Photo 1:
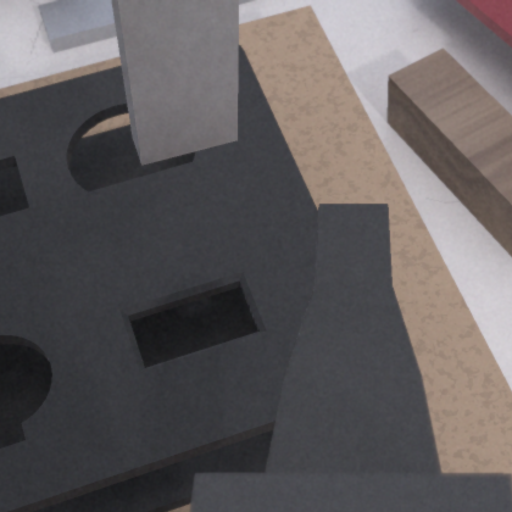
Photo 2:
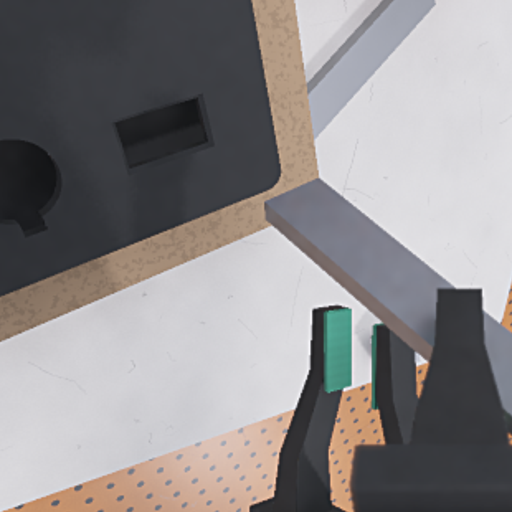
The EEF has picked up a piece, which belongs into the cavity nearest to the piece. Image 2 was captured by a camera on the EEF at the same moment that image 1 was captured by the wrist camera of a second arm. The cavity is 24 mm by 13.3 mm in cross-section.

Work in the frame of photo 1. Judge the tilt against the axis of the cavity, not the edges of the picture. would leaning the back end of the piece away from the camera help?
yes
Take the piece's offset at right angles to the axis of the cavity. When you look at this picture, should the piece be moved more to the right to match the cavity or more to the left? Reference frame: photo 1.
left
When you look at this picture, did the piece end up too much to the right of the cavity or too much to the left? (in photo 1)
right
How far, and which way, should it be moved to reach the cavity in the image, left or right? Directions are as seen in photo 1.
6 mm left
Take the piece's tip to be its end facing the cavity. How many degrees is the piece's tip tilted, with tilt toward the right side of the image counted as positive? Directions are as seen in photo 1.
-3.7°
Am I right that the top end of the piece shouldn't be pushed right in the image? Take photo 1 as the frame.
Yes
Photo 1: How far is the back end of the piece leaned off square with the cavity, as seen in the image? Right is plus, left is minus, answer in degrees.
3.7°
